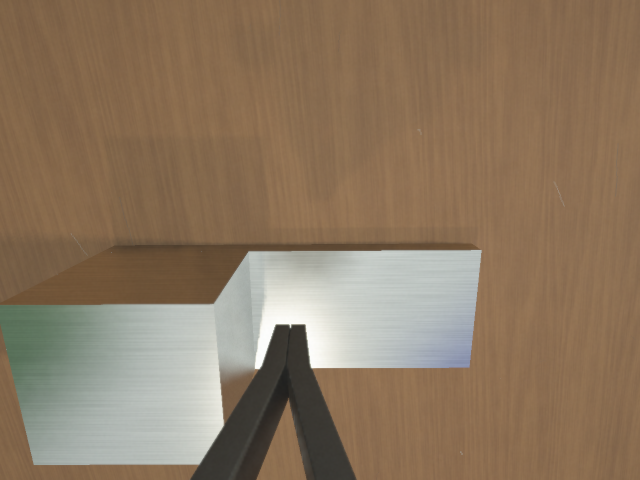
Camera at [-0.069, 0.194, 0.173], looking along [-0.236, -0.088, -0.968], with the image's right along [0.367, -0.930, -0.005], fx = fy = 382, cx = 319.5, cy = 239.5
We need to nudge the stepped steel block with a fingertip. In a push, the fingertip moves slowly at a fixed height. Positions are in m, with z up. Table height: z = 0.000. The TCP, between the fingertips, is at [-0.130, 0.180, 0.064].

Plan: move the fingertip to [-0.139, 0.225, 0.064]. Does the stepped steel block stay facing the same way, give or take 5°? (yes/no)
no

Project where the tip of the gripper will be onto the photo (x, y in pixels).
[148, 316]

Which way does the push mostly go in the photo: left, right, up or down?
left

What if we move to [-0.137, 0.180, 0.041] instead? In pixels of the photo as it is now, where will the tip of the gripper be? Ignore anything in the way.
[290, 325]

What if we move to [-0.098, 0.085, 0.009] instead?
[518, 292]

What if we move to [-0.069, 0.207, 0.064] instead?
[277, 122]

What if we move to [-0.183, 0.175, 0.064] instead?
[251, 472]
